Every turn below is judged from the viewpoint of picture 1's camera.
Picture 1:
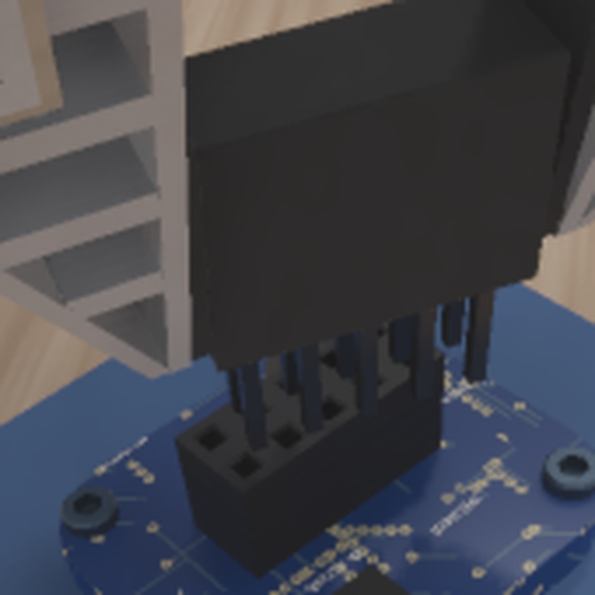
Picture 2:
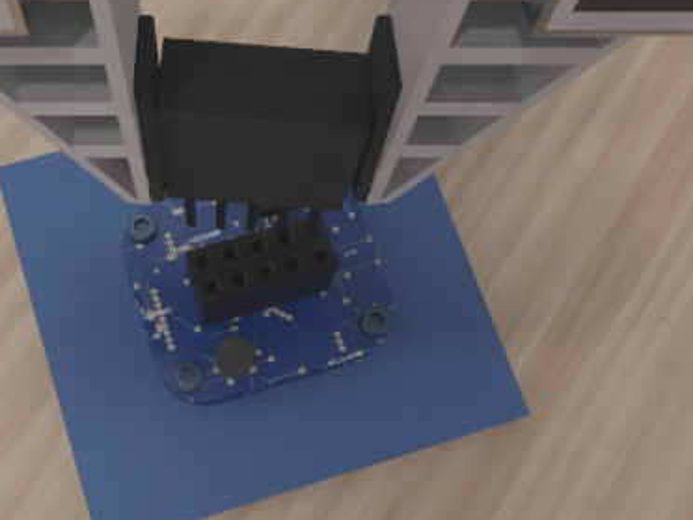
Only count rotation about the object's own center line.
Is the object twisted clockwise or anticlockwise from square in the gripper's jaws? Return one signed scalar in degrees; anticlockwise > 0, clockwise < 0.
-4.6
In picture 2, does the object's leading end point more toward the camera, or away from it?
Away
